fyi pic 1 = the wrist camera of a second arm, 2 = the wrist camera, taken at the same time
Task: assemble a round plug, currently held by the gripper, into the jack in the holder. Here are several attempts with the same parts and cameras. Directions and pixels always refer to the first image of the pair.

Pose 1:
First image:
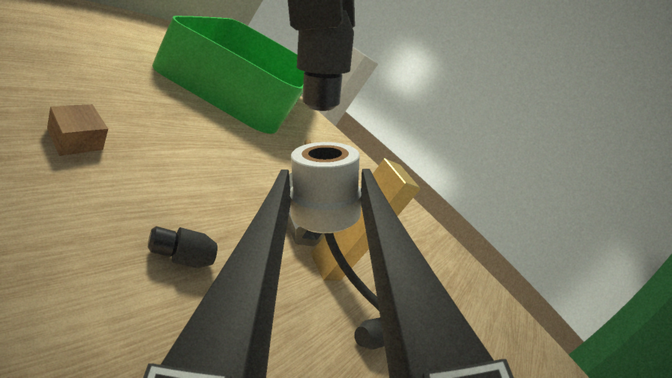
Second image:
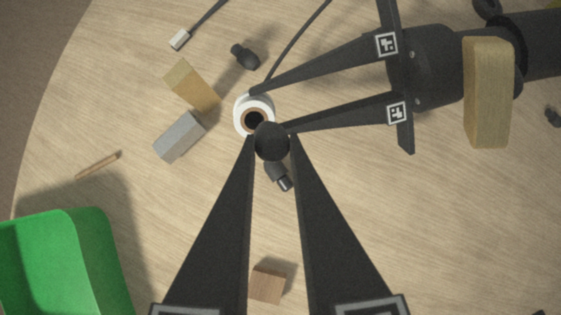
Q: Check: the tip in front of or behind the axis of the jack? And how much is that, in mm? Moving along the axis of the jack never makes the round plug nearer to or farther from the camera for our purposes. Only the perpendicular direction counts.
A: 7.4 mm in front

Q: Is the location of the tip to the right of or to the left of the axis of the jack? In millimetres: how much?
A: 1.5 mm left

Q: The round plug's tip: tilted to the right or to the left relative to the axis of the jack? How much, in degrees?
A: 4° left
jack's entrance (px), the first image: (325, 153)
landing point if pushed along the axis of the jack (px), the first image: (321, 160)

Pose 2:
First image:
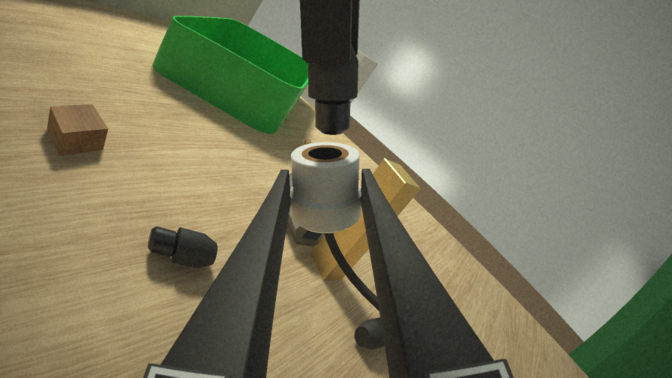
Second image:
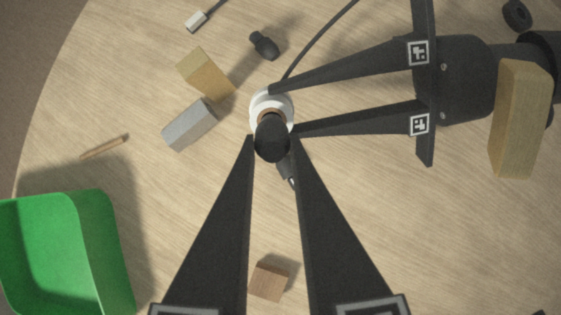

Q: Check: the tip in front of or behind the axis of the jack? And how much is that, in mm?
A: 0.7 mm in front

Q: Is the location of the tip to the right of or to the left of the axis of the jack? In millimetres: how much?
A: 2.9 mm right

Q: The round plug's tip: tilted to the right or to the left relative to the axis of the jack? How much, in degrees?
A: 0°
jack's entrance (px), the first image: (325, 153)
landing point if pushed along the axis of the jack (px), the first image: (332, 153)

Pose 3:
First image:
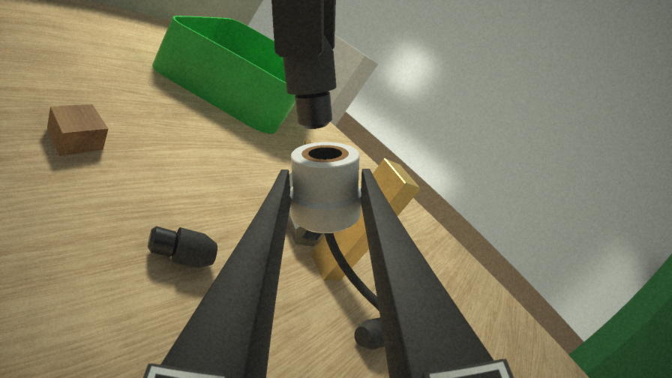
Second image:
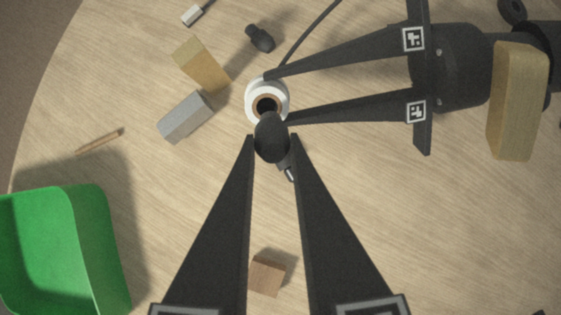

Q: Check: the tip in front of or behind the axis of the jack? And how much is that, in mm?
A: 1.2 mm in front

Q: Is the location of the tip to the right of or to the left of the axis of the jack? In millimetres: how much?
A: 3.6 mm left

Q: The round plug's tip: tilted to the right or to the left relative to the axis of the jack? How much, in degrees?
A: 5° right
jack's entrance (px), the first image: (325, 153)
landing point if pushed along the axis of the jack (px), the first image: (316, 154)

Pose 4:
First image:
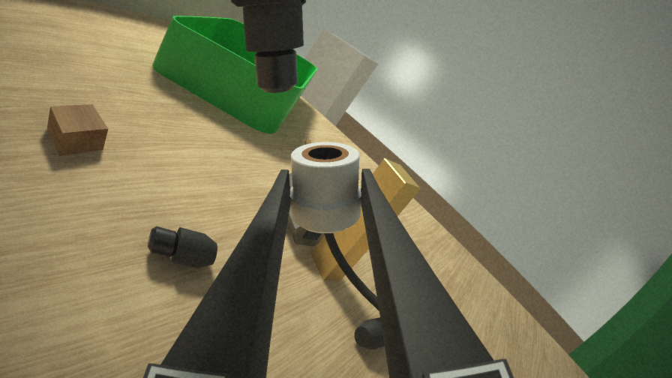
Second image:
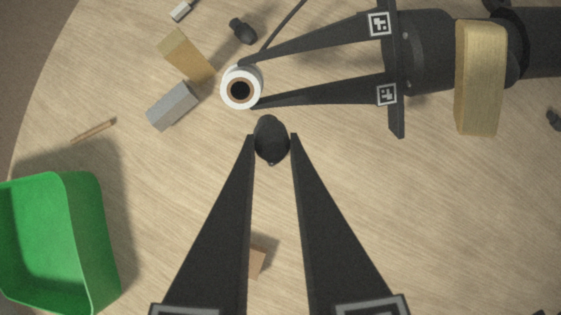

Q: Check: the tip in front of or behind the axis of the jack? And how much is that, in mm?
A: 13.8 mm in front

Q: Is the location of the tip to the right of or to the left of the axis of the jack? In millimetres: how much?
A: 16.2 mm left

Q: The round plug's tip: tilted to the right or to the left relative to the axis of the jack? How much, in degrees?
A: 2° right
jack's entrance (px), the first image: (325, 153)
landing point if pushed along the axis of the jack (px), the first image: (282, 169)

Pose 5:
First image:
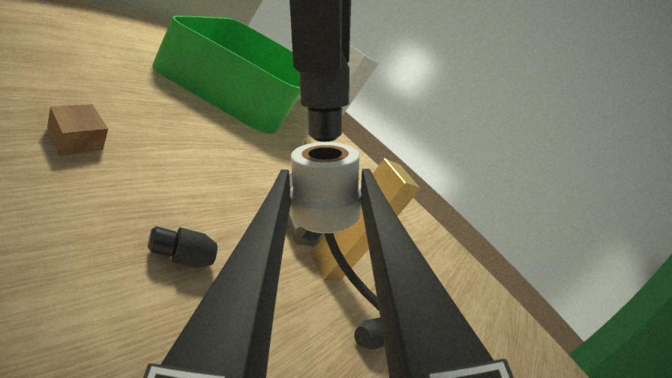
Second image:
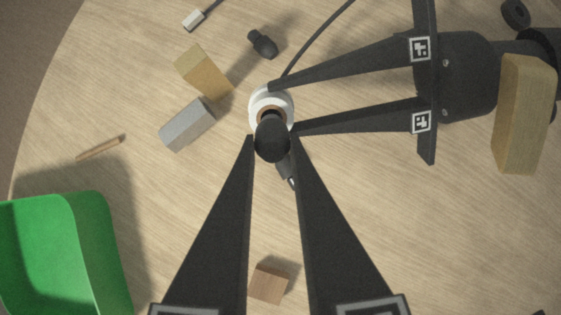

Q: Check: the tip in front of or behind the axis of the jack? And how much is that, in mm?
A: 0.0 mm

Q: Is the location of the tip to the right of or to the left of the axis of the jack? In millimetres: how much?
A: 0.0 mm

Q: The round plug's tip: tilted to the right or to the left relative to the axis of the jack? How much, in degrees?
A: 0°
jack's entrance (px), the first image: (325, 153)
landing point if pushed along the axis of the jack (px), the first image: (325, 153)

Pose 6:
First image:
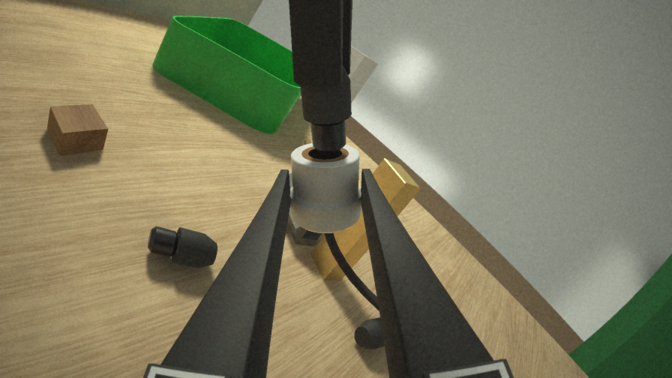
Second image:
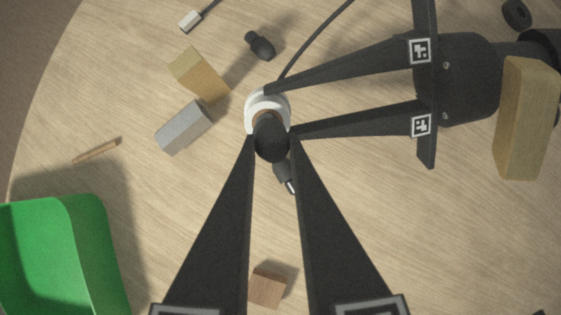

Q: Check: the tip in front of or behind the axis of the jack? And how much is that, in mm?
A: 0.4 mm behind

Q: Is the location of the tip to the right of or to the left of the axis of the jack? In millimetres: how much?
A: 1.8 mm right

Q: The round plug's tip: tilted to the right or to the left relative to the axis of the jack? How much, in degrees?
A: 3° right
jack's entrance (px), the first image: (325, 153)
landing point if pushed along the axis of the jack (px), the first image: (329, 152)
